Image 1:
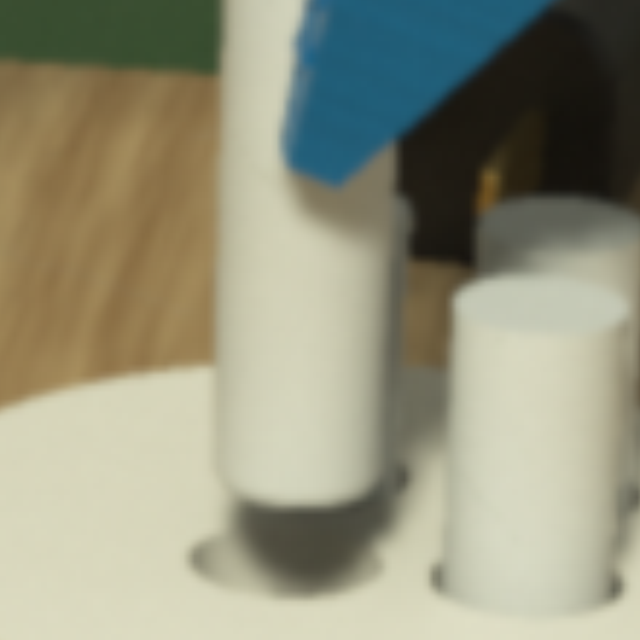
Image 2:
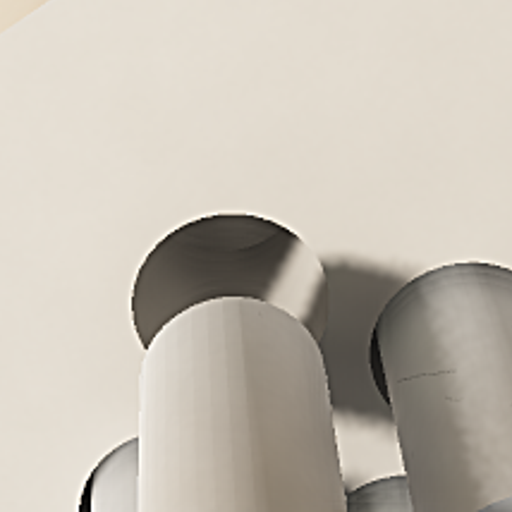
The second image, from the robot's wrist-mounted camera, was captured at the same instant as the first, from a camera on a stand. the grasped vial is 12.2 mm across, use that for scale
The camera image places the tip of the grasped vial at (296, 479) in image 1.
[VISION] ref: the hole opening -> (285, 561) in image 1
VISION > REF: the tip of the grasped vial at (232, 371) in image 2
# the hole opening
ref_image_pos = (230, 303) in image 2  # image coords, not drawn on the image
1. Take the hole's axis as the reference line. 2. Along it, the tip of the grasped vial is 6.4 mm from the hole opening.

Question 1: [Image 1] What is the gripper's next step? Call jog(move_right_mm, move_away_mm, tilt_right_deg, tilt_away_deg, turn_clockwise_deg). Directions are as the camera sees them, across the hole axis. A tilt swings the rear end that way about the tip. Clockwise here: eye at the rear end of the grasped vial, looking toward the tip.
jog(-0.6, 0.1, 0, 0, 0)
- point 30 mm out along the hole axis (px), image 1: (300, 160)
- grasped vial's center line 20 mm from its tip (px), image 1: (305, 210)
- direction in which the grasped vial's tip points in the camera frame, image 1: [-0.04, 0.92, 0.40]
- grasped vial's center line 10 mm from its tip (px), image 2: (239, 482)
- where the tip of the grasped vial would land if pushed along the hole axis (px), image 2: (228, 311)
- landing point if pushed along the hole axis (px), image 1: (293, 562)
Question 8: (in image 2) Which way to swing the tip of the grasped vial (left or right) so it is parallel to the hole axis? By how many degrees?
0 degrees
